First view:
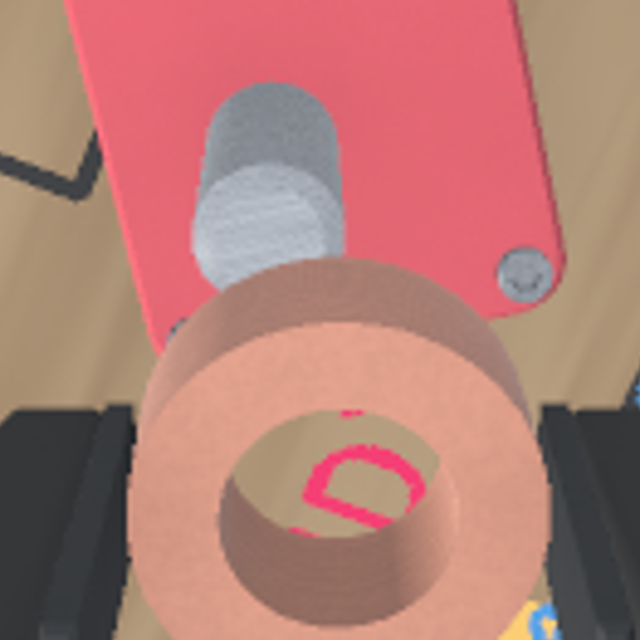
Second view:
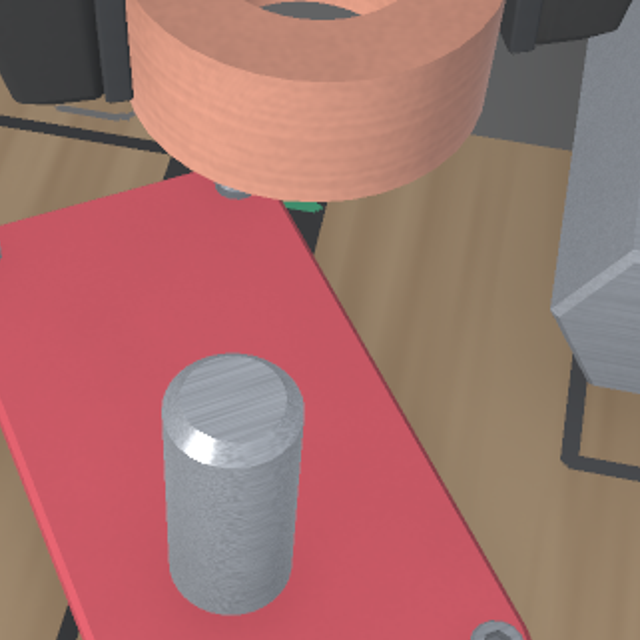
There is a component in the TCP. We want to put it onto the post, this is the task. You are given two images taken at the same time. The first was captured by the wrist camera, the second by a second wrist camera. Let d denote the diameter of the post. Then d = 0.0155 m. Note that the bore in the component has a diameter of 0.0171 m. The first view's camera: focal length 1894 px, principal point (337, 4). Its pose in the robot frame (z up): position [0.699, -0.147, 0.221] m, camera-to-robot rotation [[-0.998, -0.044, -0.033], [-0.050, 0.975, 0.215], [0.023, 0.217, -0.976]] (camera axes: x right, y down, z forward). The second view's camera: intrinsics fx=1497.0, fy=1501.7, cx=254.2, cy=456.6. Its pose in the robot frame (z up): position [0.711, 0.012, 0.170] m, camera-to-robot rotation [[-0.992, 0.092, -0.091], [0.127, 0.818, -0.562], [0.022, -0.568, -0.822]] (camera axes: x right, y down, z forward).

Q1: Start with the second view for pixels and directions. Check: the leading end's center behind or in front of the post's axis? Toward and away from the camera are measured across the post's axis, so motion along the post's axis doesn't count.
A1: behind
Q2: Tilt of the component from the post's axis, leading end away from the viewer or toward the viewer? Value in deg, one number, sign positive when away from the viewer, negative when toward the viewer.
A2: 1
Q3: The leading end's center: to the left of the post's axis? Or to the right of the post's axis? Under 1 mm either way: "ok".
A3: right
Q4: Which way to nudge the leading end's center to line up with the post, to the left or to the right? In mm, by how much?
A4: left, 5.5 mm
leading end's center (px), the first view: (334, 438)
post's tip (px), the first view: (268, 243)
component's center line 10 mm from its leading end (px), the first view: (338, 502)
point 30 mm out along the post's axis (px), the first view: (264, 364)
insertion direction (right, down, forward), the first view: [-0.02, -0.22, 0.98]
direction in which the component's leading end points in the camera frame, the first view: [-0.03, -0.24, 0.97]
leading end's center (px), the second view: (305, 70)
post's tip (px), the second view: (233, 398)
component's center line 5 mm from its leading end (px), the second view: (309, 22)
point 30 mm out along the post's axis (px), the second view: (236, 198)
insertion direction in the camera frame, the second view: [-0.02, 0.57, 0.82]
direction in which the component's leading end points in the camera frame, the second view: [-0.03, 0.55, 0.84]
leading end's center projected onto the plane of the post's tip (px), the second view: (284, 391)
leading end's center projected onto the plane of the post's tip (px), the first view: (324, 243)
